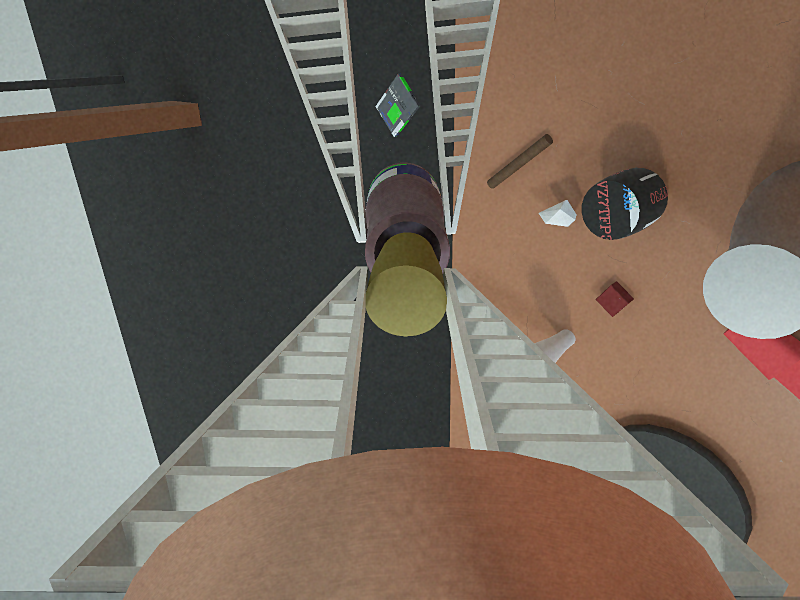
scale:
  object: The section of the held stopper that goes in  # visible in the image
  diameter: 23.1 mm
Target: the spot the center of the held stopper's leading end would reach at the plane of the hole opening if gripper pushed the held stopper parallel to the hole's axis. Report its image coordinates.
(407, 253)

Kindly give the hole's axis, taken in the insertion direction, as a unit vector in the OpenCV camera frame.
[-0.01, -0.42, 0.91]

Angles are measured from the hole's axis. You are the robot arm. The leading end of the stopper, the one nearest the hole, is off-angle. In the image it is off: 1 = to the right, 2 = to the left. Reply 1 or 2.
1

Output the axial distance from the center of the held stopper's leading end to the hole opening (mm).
3.3

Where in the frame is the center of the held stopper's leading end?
(407, 257)

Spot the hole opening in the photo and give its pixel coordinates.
(407, 253)

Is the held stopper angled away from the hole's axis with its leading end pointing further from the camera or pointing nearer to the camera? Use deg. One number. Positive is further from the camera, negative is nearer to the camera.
-5

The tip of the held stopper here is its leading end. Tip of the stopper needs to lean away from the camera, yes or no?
Yes
